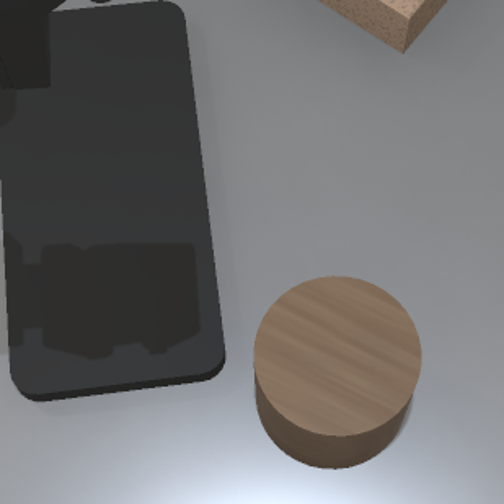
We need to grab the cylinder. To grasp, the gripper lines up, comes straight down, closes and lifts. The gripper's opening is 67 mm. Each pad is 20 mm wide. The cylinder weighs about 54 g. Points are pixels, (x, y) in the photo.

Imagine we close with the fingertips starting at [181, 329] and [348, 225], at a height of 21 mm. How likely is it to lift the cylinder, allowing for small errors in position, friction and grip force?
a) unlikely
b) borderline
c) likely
a
